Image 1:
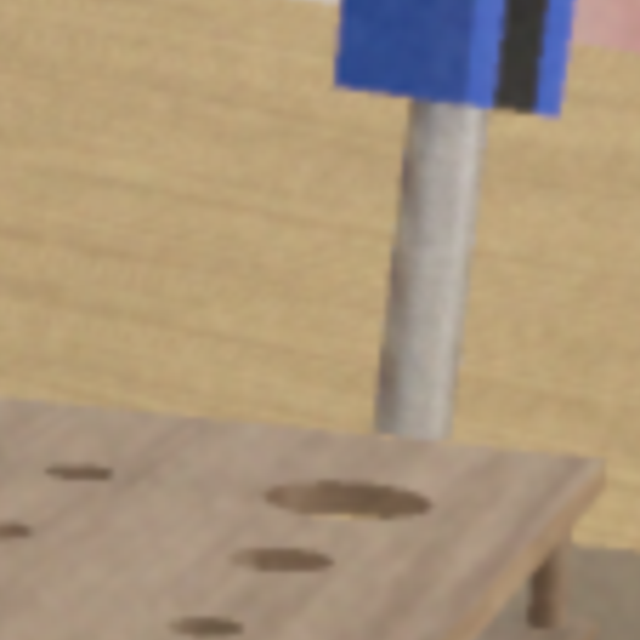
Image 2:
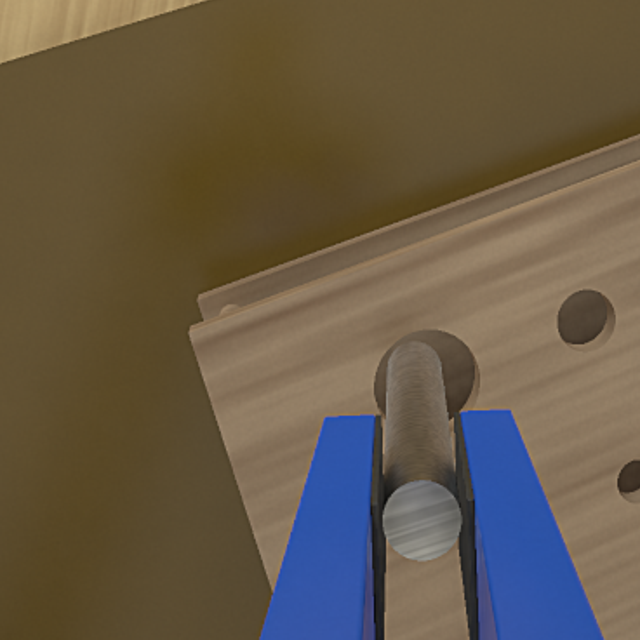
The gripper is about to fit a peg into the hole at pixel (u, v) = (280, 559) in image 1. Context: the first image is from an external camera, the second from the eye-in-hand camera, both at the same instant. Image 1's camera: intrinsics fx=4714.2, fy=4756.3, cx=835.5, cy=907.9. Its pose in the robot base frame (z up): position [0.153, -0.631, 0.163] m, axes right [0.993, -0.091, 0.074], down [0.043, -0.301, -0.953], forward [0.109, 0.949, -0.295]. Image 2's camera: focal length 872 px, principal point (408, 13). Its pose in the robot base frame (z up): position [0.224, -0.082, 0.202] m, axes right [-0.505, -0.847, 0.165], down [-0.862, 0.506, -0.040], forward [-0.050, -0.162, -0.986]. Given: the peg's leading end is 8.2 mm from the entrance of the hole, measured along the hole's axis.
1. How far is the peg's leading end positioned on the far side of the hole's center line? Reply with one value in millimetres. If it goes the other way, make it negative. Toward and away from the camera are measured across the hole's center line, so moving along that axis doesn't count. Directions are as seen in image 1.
32

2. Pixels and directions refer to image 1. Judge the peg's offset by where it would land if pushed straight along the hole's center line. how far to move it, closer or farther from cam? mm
closer, 32 mm

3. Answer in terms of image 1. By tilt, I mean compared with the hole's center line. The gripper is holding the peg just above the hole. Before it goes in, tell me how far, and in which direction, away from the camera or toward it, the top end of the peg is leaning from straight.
7.8 degrees, away from the camera

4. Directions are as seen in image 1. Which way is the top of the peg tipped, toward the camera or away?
away

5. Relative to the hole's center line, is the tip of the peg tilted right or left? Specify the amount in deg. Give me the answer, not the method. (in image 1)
4.0° left

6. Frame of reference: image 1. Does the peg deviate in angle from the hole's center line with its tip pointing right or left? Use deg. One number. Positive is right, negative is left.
-4.0
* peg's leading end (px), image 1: (411, 435)
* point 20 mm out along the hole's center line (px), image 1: (287, 383)
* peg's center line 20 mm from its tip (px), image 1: (430, 265)
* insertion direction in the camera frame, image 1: [-0.07, 0.95, 0.30]
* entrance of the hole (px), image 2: (586, 320)
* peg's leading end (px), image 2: (414, 368)
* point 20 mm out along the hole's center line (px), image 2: (629, 356)
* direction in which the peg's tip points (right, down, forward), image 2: [-0.01, 0.03, 1.00]
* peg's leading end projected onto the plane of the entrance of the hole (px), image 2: (406, 352)
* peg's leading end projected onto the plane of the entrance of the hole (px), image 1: (408, 502)
